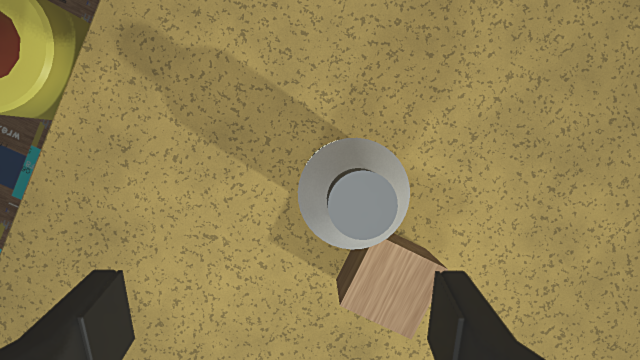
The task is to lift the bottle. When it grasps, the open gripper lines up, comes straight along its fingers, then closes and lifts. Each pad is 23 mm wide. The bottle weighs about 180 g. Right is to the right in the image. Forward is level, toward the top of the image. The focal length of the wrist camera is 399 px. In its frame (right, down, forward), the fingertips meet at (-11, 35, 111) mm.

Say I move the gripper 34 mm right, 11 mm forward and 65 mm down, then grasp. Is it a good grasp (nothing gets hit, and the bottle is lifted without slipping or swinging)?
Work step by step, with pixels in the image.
Open fingertips: (275, 223) and (466, 224)
Their height above the table: 115 mm
Way in: clear.
The fingers overlap it by 15 mm from their tips.
Width at the pads: 27 mm
Once gripped, the pads press on it about 5° from head-on.
Weight: about 180 g
Center of mass: (348, 186)
The pads can hold that.
Answer: Yes

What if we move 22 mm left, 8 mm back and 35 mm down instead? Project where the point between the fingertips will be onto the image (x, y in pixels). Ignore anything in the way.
(229, 288)

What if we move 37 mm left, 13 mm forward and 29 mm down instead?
(180, 235)

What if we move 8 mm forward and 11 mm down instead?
(283, 267)
